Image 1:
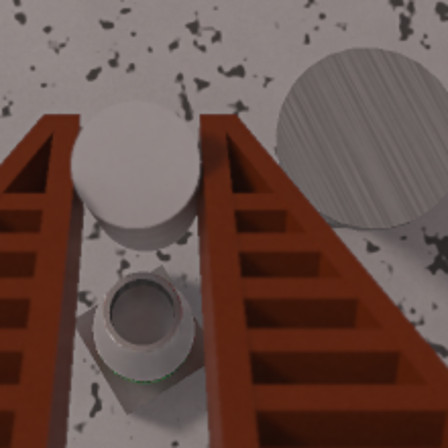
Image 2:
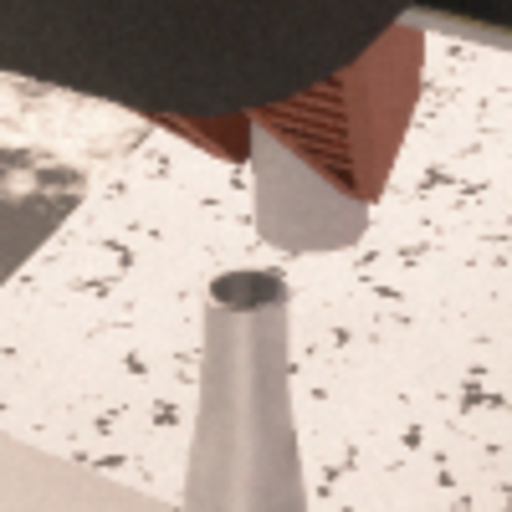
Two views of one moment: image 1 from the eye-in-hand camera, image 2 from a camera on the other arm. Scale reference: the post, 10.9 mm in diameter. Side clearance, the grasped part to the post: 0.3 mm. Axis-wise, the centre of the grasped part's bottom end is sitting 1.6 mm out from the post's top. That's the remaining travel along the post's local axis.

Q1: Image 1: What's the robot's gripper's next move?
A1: Swing the grasped part's upper end 2° right and 2° up in the image, pivoting on its lower end. Move the grasped part 0.05 cm left and 1.52 cm down in the image. Then slide it straight on.
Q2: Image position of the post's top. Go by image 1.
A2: [142, 311]
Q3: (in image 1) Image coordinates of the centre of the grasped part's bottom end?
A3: [146, 198]
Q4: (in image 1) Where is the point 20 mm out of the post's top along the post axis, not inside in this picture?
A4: [141, 299]
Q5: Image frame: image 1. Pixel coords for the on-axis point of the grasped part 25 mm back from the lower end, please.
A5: [137, 170]
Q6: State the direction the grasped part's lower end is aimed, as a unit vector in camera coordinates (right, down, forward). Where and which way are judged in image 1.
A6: [0.04, 0.21, 0.98]
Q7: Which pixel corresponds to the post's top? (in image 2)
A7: [245, 288]
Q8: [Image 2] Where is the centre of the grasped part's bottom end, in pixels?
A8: [312, 226]
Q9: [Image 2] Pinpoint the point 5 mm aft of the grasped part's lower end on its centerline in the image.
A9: [310, 192]
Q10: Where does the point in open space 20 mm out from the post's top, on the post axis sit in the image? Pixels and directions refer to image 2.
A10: [246, 144]
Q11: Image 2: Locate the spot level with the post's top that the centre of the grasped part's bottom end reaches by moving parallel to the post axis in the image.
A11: [311, 237]
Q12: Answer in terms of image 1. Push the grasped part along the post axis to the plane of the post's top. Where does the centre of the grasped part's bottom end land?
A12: [146, 200]
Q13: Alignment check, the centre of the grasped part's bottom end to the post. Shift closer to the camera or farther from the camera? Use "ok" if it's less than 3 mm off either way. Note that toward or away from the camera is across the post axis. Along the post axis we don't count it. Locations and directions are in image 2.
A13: closer
